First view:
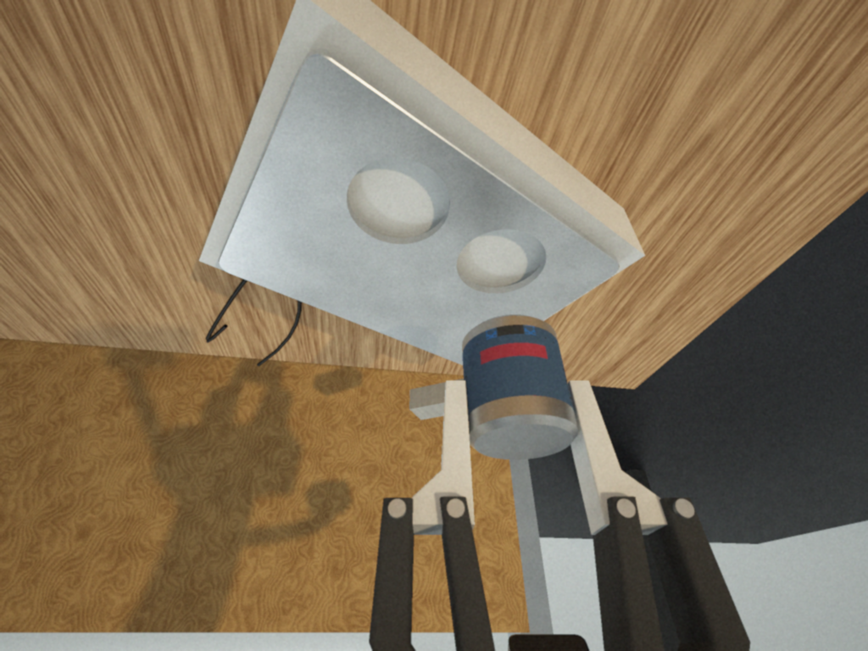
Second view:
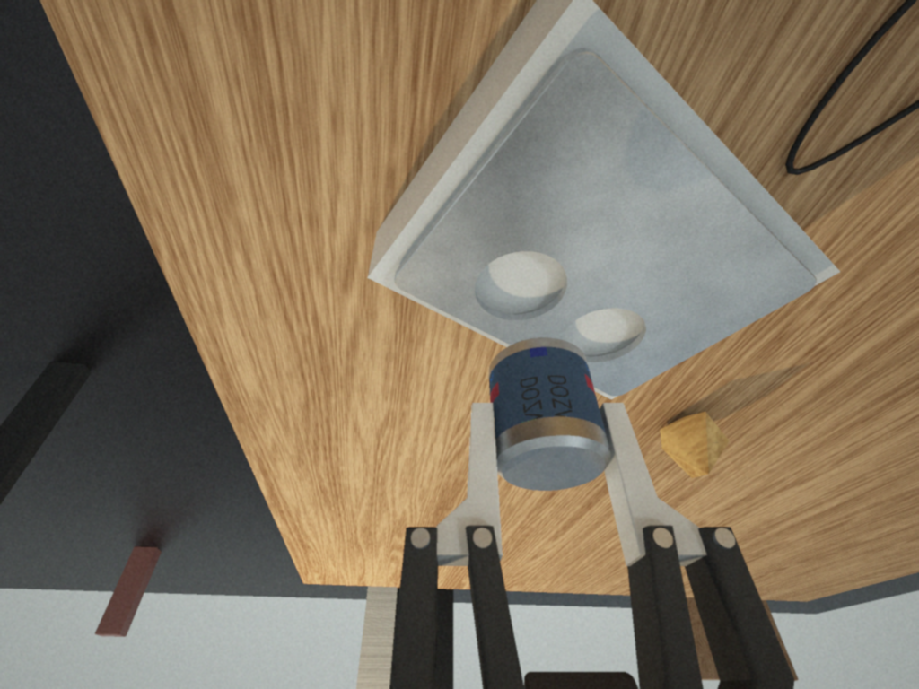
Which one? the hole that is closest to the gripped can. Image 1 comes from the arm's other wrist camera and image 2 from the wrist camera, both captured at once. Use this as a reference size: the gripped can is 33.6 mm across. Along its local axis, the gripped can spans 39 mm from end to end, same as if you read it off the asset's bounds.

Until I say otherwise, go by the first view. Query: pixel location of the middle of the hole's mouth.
x=500, y=264
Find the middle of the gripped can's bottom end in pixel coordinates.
x=508, y=339
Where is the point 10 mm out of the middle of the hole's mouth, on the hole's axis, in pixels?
x=503, y=281
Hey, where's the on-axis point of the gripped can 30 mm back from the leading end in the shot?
x=518, y=417
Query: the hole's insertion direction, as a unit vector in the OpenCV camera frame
[0.00, -0.80, 0.60]
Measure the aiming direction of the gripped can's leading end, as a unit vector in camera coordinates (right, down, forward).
[0.00, -0.80, 0.60]
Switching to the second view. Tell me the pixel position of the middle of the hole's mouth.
x=520, y=288
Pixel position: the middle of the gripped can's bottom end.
x=536, y=365
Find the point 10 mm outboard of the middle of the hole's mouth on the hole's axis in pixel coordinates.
x=523, y=305
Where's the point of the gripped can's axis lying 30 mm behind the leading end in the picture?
x=548, y=443
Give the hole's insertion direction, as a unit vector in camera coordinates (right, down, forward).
[0.00, -0.75, 0.66]
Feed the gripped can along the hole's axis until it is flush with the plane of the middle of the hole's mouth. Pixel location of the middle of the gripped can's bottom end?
x=524, y=289
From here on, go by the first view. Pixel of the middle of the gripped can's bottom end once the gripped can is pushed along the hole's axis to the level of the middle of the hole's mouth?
x=497, y=263
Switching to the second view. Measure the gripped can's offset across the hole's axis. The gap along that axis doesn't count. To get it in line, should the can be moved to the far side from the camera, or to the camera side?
To the camera side, 1.0 mm.
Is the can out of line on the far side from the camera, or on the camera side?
On the far side from the camera, 1.0 mm.
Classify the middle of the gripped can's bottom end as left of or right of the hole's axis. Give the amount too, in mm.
Right, 1.5 mm
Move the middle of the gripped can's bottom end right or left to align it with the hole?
Left
